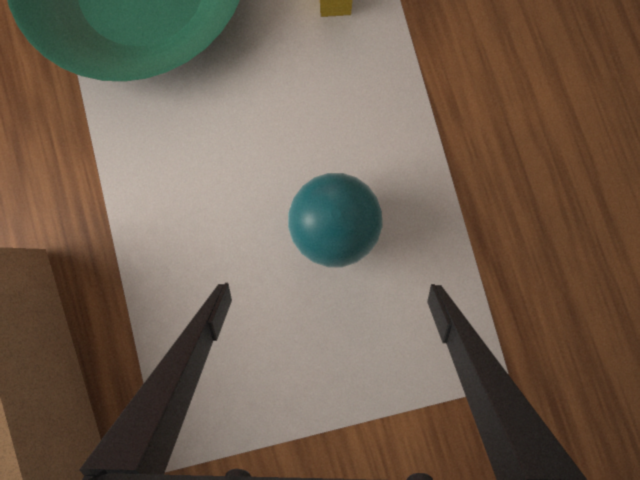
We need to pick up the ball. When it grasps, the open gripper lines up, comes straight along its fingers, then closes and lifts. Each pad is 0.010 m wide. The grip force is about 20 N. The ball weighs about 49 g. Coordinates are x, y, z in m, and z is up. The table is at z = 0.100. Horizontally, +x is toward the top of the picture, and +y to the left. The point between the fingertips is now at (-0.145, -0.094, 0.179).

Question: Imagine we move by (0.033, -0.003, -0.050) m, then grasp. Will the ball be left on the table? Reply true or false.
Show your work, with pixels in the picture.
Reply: Open fingertips: (263, 223) and (405, 224)
Their height above the table: 0.029 m
Way in: clear.
The fingers overlap it by 0.024 m from their tips.
Width at the pads: 0.053 m
Once gripped, the pads press on it about 15° from head-on.
Weight: about 49 g
Center of mass: (334, 220)
The pads can hold that.
Answer: false

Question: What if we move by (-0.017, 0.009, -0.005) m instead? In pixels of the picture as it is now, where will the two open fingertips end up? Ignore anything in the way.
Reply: (212, 330) and (405, 332)

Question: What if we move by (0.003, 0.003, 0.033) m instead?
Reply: (189, 293) and (452, 295)

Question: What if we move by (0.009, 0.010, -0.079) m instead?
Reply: (251, 265) and (375, 266)

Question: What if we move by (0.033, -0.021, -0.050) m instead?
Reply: (294, 224) and (437, 224)
